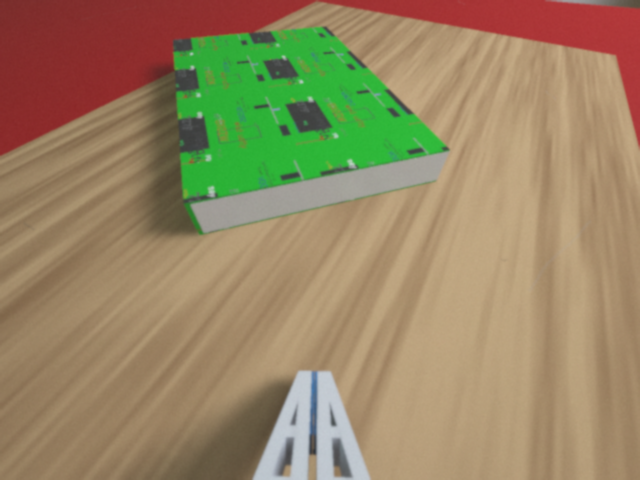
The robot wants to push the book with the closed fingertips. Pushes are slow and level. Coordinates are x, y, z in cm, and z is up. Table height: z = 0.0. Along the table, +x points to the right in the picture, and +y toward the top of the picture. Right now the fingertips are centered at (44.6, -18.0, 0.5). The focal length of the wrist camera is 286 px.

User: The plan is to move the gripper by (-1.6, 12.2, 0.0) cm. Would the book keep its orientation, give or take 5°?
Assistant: Yes.

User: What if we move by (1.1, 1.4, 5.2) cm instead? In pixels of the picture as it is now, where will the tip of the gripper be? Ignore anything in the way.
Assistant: (374, 239)

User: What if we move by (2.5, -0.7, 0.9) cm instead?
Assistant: (407, 402)
